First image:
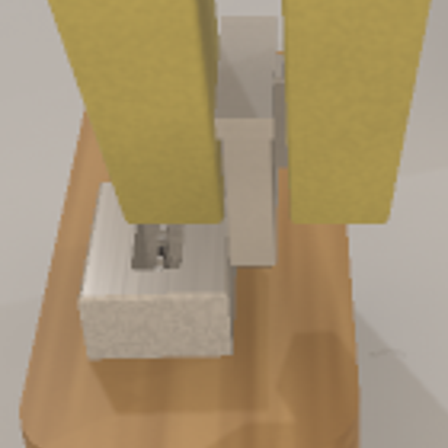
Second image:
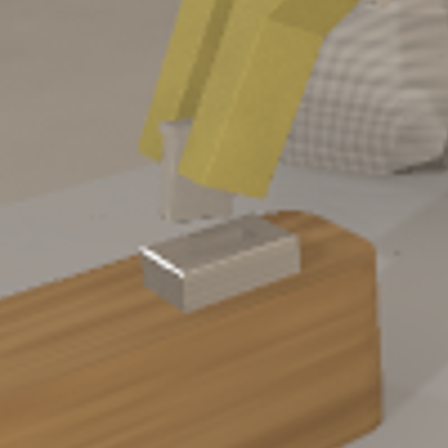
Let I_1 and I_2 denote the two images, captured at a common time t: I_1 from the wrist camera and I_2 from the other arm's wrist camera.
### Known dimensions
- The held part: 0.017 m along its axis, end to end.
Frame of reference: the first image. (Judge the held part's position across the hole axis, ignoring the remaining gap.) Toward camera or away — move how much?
1.6 mm away from the camera.

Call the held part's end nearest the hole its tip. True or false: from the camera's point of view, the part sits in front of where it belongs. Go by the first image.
True

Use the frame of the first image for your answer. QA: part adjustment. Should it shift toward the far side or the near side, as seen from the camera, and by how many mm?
Far side, 1.6 mm

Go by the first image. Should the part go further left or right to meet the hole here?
left

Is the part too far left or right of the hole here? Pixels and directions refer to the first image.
right

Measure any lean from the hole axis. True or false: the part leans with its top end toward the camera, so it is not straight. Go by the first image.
True

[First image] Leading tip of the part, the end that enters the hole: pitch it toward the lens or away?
Toward the lens

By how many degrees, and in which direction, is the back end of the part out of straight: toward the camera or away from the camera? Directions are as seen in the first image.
11.3°, toward the camera
